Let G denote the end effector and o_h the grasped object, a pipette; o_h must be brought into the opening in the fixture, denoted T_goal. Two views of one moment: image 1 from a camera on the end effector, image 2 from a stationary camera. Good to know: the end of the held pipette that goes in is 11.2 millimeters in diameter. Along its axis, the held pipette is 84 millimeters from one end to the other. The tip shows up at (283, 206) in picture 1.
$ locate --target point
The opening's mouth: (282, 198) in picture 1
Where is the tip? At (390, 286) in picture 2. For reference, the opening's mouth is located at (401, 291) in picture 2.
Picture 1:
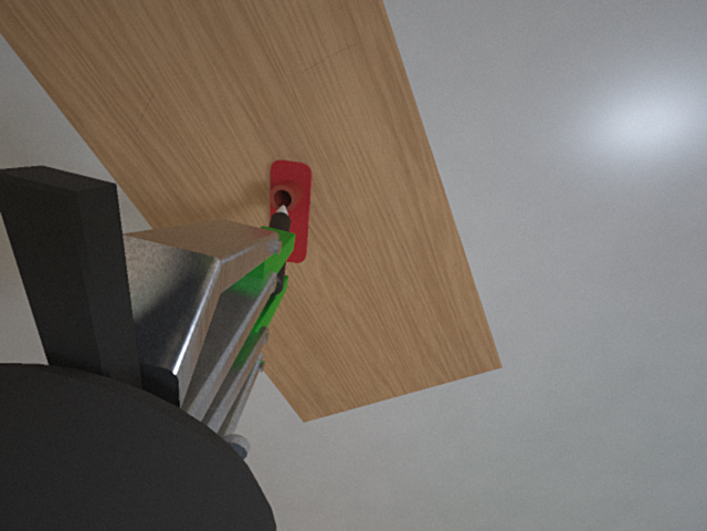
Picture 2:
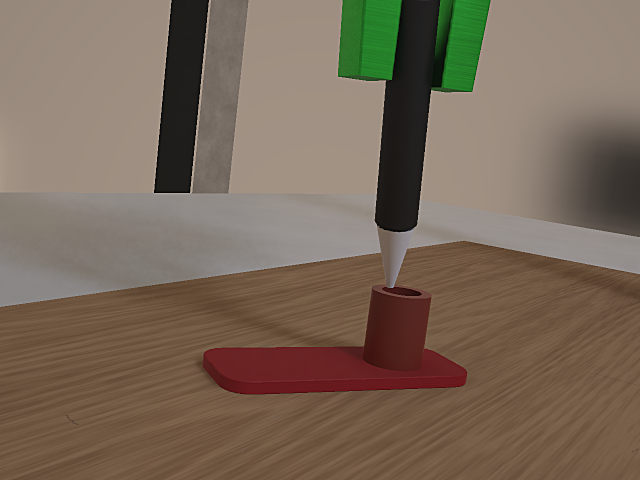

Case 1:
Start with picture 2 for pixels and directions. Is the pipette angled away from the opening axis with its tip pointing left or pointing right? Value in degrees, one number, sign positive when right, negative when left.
2
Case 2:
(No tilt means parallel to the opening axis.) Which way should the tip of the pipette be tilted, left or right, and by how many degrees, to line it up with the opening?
Left, 2 degrees
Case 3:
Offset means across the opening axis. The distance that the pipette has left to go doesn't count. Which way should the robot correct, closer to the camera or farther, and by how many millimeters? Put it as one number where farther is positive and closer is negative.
+3.4 mm
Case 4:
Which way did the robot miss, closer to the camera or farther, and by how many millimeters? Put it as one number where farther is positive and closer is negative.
-3.4 mm
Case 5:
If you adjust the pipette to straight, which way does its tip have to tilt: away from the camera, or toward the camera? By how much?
Toward the camera, 15 degrees
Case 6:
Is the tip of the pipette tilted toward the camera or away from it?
away
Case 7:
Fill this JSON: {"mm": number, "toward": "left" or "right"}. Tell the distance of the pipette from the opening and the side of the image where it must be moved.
{"mm": 3.7, "toward": "right"}
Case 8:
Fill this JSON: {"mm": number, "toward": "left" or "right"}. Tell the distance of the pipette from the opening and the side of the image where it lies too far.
{"mm": 3.7, "toward": "left"}
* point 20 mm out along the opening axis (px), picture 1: (273, 205)
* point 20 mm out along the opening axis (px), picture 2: (410, 226)
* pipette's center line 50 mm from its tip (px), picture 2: (404, 124)
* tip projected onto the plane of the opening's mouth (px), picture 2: (389, 291)
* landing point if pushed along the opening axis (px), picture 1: (284, 206)
